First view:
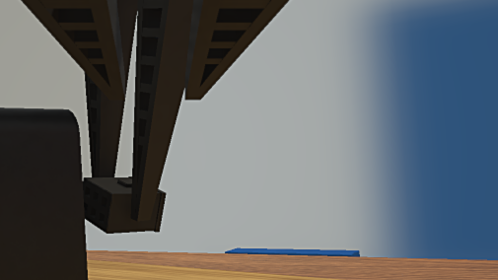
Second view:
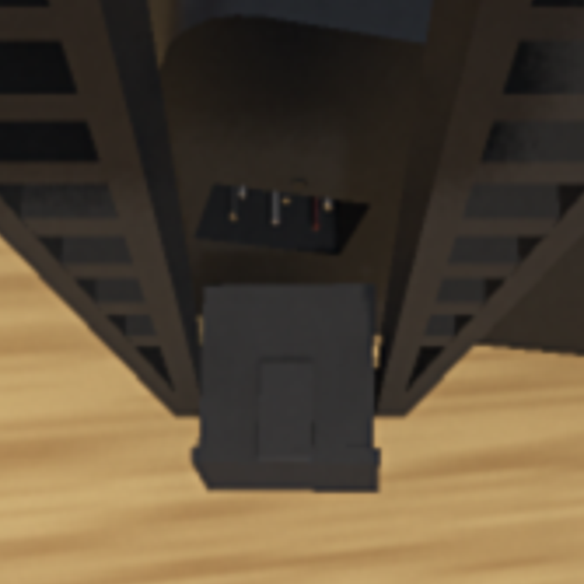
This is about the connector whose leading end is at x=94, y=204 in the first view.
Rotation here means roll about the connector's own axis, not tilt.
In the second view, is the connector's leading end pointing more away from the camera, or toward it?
away
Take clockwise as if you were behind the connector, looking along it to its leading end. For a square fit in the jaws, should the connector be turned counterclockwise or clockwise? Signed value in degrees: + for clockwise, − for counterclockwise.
4
